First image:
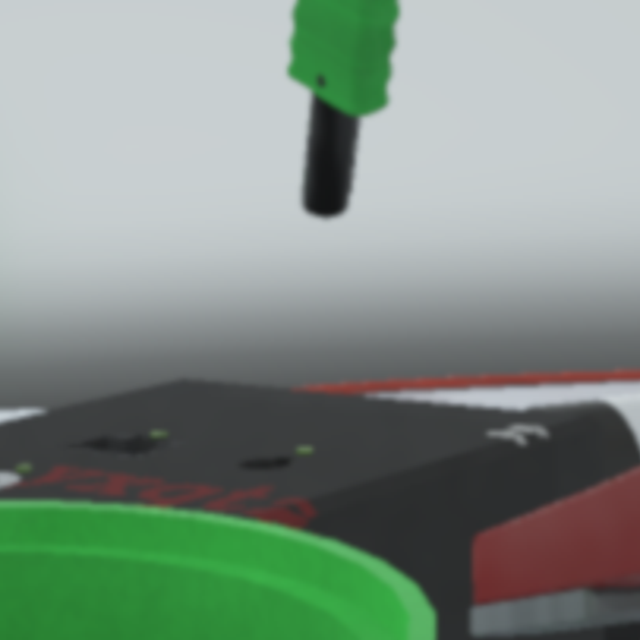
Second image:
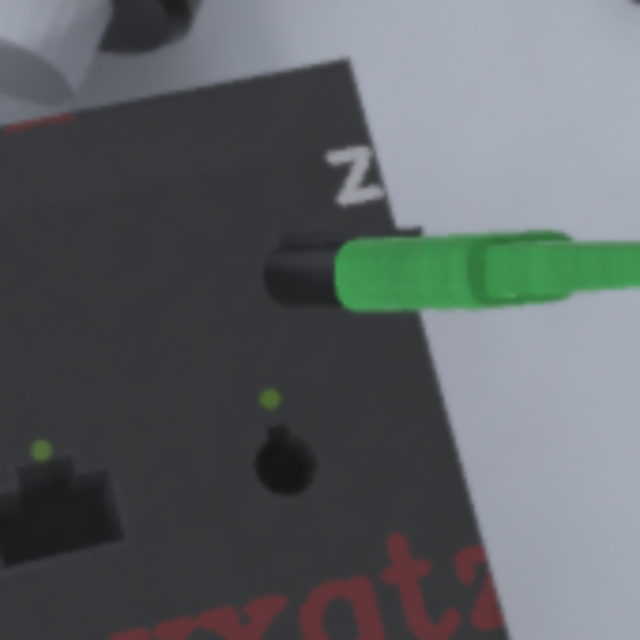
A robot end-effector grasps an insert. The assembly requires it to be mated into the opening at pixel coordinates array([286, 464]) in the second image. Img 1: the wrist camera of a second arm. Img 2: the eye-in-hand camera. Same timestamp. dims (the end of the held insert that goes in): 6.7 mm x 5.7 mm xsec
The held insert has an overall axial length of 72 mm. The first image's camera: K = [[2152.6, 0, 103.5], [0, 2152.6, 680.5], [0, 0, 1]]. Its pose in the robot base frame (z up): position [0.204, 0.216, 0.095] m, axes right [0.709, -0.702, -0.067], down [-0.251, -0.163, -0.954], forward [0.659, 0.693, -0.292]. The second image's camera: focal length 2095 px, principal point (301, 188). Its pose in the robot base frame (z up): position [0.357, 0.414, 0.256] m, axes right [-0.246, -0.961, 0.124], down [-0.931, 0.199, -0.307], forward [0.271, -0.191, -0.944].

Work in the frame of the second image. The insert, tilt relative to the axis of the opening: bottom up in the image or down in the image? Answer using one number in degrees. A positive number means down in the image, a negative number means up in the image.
-12

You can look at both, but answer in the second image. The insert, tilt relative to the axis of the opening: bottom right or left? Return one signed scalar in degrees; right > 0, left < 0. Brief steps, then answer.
Bottom at (287, 275)
30 mm back along its center line: (506, 269)
If it were straight, that would be at (333, 172)
The difference has a component of 181.9 px right
At about 12.54 px/mm, that's 181.9 / 12.54 = 14.5 mm
Its rear end leans asin(14.5 / 30) = 29° that way, so its bottom points left
Answer: -29

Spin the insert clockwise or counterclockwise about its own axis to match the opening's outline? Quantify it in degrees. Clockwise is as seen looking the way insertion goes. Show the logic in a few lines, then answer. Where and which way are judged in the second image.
Across its bottom, its midline runs from (285, 239) to (290, 312)
Matched to the opening, that would run from (283, 239) to (292, 311)
So it's rolled about 5° clockwise
Answer: 5° counterclockwise

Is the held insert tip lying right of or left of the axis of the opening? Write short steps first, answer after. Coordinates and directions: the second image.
Bottom at (287, 275), opening at (286, 464)
Gap along the axis ≈ 28.4 mm
Pushed straight in, it lands at (255, 348)
Its miss has a component of 31.1 px left
Scale that way ≈ 9.63 px/mm
Offset = 31.1 / 9.63 = 3.2 mm
Answer: left

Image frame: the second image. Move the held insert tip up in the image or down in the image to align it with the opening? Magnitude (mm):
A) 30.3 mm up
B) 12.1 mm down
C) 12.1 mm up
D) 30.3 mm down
B

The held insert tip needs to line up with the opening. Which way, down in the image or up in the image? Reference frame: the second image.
down
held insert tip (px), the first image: (324, 204)
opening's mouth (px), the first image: (265, 463)
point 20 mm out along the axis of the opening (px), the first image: (257, 291)
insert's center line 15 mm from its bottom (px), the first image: (336, 92)
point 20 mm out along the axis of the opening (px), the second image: (311, 425)
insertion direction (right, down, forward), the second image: [-0.12, 0.31, 0.94]
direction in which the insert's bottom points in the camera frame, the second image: [-0.59, 0.05, 0.81]
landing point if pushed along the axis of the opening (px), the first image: (333, 444)
